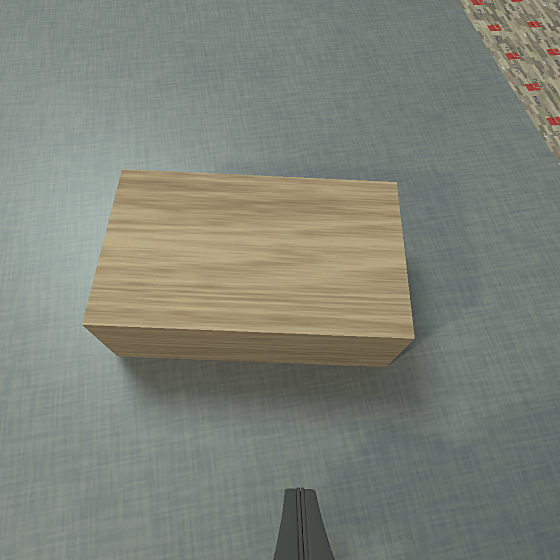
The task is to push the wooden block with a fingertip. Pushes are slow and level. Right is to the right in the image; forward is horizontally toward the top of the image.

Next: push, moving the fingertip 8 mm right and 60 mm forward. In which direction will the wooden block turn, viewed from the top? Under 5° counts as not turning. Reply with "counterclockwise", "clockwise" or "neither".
counterclockwise

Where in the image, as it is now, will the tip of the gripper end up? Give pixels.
[319, 302]

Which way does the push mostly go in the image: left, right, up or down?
up

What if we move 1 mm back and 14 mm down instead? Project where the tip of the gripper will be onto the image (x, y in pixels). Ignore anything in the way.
[295, 497]

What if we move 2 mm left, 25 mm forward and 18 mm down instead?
[287, 413]

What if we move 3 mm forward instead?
[299, 485]

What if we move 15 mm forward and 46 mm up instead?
[314, 418]
